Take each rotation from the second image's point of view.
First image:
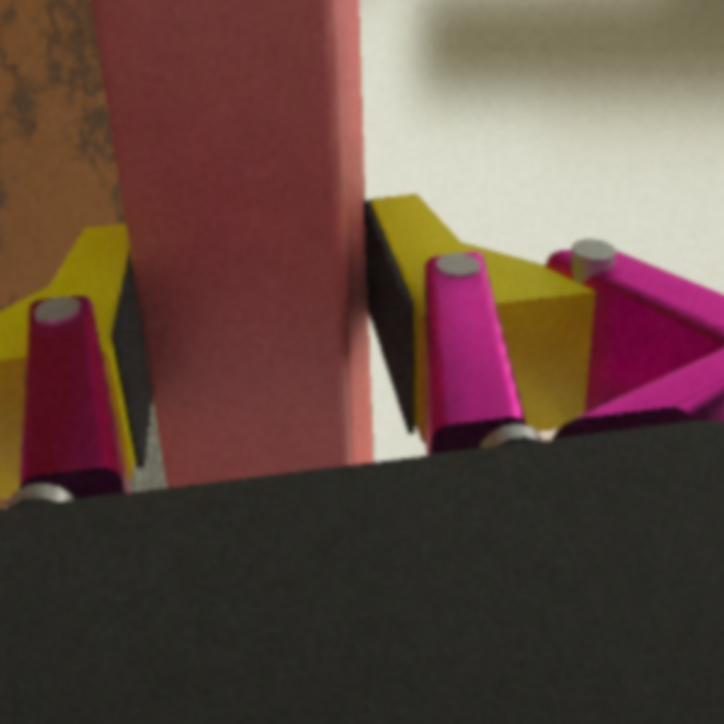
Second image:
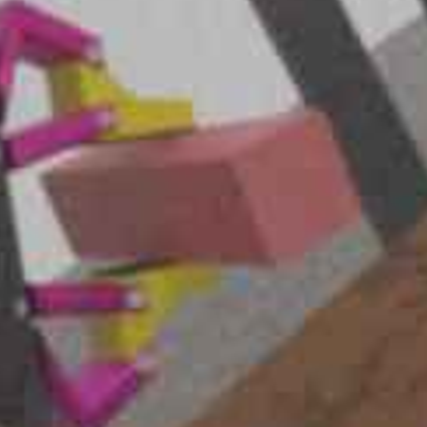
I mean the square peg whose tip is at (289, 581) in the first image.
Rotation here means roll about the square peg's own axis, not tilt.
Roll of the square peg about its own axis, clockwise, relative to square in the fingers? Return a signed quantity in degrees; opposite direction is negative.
-16
